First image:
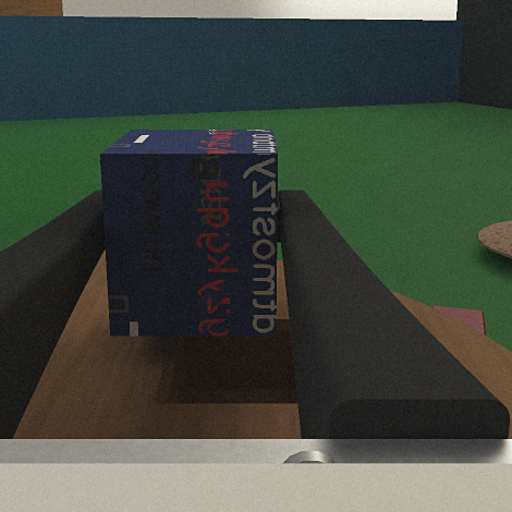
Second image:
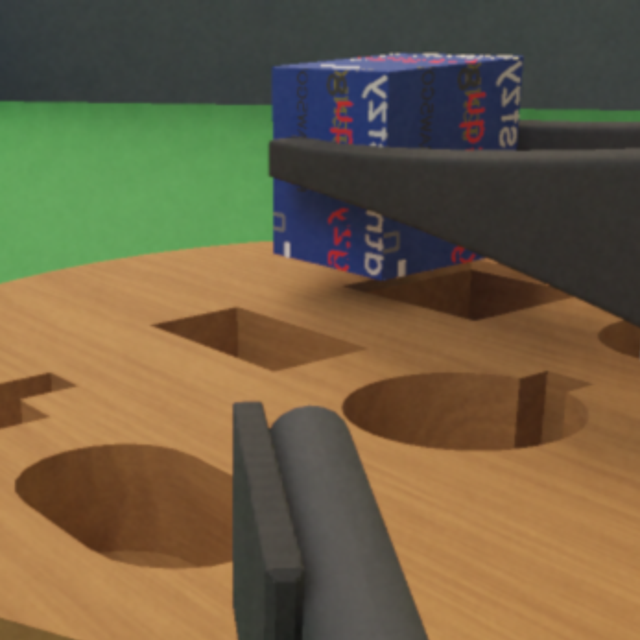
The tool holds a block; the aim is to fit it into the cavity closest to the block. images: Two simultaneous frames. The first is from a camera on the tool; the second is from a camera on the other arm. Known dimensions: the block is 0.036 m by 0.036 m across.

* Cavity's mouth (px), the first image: (255, 356)
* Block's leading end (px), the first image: (199, 303)
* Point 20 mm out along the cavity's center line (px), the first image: (255, 272)
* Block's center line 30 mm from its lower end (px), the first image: (196, 183)
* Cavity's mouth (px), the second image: (473, 286)
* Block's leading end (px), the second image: (388, 253)
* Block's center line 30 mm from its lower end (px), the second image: (392, 111)
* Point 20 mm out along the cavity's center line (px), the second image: (479, 194)
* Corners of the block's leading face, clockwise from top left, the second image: (272, 253), (393, 231), (508, 253), (381, 280)
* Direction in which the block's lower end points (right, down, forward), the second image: [0.05, 0.92, 0.39]
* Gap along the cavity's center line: 7.4 mm
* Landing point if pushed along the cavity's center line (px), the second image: (386, 287)
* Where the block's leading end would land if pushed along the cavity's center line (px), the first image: (199, 332)
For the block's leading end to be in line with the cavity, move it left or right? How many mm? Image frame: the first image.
Right, 13.1 mm
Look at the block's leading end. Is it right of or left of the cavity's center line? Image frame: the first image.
Left
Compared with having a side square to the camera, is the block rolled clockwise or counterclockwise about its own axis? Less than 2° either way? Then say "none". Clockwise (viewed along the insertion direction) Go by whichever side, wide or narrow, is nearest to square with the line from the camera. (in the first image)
Clockwise
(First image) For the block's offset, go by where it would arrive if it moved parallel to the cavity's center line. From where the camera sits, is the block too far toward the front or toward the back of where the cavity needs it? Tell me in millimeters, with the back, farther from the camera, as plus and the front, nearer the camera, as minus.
+13.1 mm
